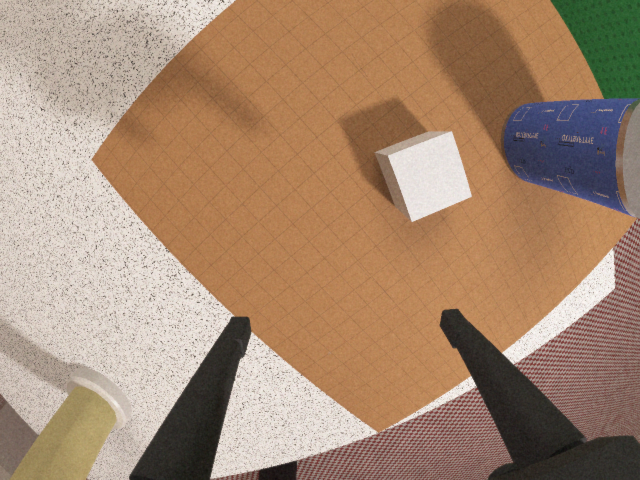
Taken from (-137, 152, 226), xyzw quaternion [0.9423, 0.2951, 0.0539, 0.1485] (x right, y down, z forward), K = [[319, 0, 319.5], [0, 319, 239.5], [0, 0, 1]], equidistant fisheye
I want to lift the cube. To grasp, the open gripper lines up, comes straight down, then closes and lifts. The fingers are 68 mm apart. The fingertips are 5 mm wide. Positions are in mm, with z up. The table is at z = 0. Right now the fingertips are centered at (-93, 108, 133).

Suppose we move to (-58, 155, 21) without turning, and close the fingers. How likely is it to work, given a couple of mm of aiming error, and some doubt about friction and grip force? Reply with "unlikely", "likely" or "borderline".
unlikely

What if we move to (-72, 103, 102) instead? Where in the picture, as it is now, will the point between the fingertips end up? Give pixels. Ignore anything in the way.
(371, 316)

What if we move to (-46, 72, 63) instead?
(363, 336)

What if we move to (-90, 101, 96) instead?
(336, 293)

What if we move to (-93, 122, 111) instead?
(364, 267)

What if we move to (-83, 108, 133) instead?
(370, 336)

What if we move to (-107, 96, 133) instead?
(293, 328)

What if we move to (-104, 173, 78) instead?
(399, 144)
